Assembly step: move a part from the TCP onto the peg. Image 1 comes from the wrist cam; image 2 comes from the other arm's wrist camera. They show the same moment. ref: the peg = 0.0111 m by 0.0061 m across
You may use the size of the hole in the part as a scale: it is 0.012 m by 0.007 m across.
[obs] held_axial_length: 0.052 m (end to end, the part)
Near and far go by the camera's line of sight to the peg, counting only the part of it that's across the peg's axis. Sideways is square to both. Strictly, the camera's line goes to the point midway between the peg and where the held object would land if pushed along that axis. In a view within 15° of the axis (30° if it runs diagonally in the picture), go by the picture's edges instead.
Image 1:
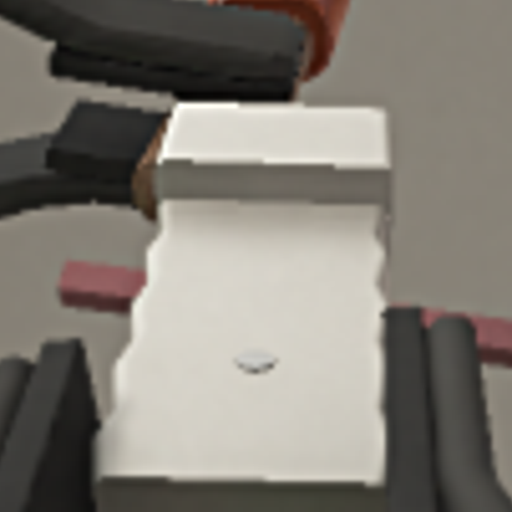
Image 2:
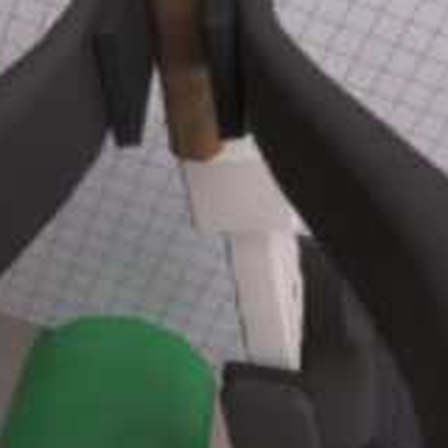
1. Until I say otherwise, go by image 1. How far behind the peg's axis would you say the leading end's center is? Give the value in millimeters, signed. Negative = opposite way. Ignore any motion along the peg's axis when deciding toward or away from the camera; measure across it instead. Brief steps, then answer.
Image 1: leading end at (281, 178), peg at (191, 199)
Image 2: leading end at (240, 101), peg at (205, 138)
Let g be the gap along the axis, d the offset away from image 1's camera, and s the offset to the right in image 1
s ≈ 6.6 mm
In image 1 it looks -4.9 mm out along the axis: 0.45 g + 0.89 d - 0.05 s = -4.9
In image 2 it looks -3.8 mm out along the axis: 0.76 g + 0.07 d - 0.64 s = -3.8
Solving: g = 1.1 mm, d = -5.7 mm
Answer: -5.7

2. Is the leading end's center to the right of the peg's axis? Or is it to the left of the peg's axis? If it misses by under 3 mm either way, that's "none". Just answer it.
Right

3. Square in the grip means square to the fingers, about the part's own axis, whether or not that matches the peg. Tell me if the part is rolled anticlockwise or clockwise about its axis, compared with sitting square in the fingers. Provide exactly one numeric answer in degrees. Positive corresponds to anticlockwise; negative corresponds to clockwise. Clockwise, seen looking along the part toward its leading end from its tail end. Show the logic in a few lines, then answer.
Across its leading end, its midline runs from (174, 175) to (387, 182)
Square in the fingers, that would run from (176, 189) to (387, 168)
So it's rolled about 8° clockwise
Answer: -8

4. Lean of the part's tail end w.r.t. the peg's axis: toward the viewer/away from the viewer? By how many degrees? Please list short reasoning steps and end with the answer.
If it were straight, the part would be seen about 25° from end-on
It's seen about 22° from end-on
Its tail end leans 25 - 22 = 3° toward the viewer, so its leading end points away from the viewer
Answer: 3° toward

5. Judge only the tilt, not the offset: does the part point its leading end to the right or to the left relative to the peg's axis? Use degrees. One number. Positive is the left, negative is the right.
5

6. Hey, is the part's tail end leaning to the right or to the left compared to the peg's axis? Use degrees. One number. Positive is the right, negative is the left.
5

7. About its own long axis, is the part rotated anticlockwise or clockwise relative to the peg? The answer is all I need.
Clockwise

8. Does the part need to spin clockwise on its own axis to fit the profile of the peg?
No

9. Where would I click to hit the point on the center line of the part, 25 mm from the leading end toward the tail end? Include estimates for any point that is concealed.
(266, 310)

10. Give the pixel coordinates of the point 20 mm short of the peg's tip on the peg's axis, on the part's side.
(143, 306)

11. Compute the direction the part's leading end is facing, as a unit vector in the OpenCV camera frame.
[-0.03, -0.47, 0.88]

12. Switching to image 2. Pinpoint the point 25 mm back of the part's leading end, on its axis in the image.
(261, 230)

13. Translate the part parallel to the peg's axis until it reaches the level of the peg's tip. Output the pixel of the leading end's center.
(239, 94)

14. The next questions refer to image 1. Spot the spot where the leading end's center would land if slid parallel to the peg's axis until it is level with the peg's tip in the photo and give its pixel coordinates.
(283, 173)

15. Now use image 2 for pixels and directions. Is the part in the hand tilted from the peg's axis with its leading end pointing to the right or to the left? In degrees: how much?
3° left

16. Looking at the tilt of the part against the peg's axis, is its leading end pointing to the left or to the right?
Left
